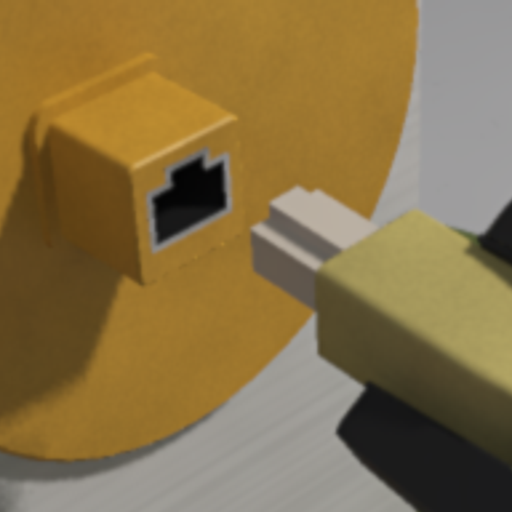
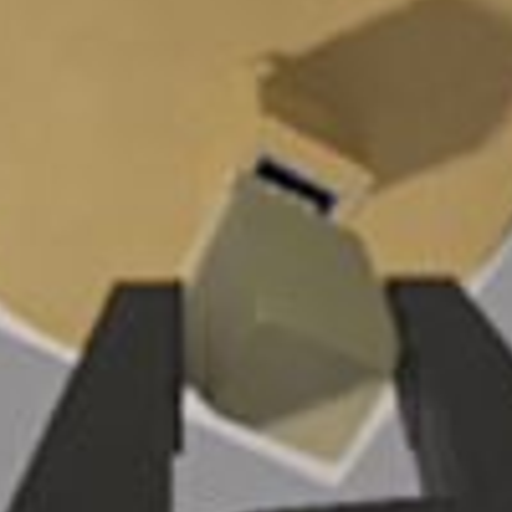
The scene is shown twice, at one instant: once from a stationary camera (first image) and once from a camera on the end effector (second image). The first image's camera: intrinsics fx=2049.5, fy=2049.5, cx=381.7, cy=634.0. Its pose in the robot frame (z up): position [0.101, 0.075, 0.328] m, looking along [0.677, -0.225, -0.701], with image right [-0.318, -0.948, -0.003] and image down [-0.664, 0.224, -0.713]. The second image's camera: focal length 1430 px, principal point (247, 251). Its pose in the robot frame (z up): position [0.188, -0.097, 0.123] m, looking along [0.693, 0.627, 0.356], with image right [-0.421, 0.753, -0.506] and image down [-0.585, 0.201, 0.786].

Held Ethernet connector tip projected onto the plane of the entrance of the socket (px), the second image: (258, 172)
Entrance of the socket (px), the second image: (288, 197)
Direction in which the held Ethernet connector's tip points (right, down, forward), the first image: [-0.70, -0.53, 0.48]
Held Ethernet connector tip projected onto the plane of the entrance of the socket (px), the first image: (221, 193)
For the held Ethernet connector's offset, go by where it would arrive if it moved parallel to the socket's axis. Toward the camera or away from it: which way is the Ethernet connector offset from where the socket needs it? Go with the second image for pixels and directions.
Toward
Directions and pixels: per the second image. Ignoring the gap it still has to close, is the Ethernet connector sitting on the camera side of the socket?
Yes
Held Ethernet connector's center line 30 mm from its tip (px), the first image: (452, 336)
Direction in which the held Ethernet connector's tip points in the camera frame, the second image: [-0.07, -0.40, 0.91]
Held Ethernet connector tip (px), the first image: (283, 229)
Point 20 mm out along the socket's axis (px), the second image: (297, 261)
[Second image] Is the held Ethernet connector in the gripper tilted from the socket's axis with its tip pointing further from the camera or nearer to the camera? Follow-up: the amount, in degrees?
Further, 1°
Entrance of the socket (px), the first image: (190, 202)
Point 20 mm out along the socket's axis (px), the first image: (297, 264)
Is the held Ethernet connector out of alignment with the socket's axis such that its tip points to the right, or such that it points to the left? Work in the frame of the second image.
Left
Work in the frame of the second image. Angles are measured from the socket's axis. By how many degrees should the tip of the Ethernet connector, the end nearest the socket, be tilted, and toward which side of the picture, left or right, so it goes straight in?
2° to the right
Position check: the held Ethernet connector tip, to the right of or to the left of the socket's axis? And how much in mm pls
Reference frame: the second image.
Left, 3.6 mm
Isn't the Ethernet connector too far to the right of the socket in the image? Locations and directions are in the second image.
No
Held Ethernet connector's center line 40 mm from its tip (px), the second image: (292, 356)
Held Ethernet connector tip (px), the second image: (261, 207)
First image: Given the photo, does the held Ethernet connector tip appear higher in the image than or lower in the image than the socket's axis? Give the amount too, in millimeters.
Higher, 3.0 mm
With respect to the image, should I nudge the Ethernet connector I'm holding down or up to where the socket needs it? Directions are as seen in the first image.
down
